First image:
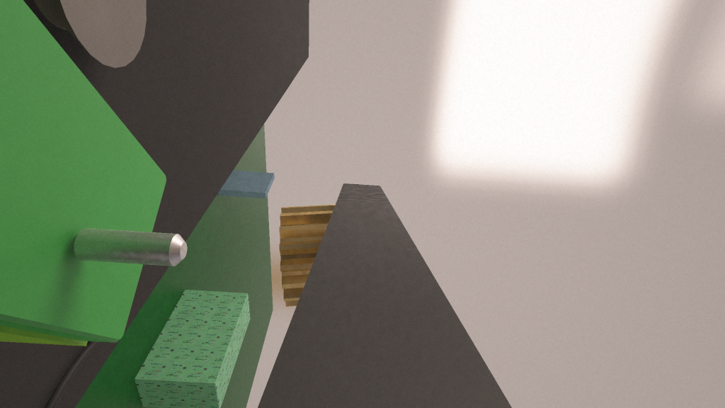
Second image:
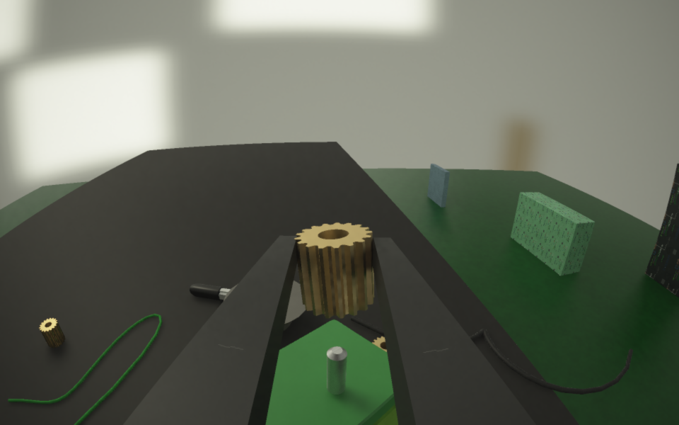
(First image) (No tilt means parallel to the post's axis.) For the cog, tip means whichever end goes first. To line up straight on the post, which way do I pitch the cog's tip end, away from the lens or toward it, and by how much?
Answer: Away from the lens, 3°

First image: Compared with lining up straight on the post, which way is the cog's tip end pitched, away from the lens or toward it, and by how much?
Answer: Toward the lens, 3°

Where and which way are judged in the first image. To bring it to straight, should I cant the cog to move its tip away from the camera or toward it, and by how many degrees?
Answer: Tip away from the camera, 3°

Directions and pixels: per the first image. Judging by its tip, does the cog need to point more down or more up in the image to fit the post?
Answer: up
